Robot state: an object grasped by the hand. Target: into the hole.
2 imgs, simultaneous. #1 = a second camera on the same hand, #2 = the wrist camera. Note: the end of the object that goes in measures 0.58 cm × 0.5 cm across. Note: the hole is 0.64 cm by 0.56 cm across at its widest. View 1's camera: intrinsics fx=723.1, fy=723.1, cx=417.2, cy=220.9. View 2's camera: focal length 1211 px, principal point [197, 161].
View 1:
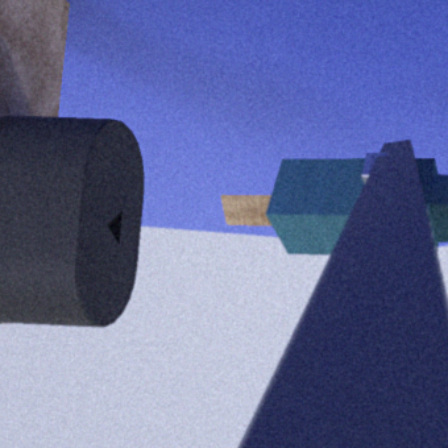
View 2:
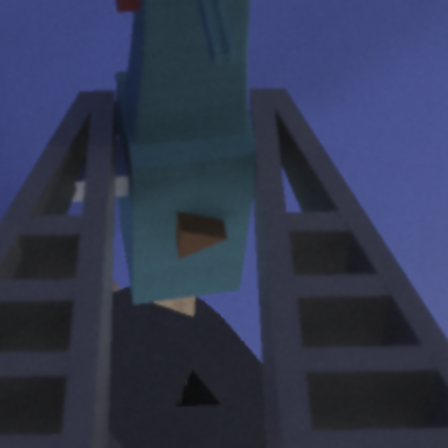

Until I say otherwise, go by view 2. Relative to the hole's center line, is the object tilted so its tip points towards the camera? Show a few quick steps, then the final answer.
If it were straight, the object would be seen about 35° from end-on
It's seen about 28° from end-on
Its rear end leans 35 - 28 = 7° towards the camera, so its tip points away from the camera
Final answer: No

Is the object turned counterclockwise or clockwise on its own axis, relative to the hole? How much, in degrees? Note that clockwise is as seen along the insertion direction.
Clockwise, 28°
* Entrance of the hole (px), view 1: [116, 227]
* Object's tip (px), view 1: [226, 206]
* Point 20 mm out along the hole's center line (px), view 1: [225, 231]
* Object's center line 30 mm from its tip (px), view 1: [394, 208]
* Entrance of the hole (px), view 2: [196, 393]
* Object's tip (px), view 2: [175, 298]
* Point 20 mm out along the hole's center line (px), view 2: [225, 310]
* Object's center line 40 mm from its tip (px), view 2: [186, 92]
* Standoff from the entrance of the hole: 21.4 mm
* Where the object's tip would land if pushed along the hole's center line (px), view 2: [149, 388]
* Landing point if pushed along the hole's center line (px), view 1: [106, 201]
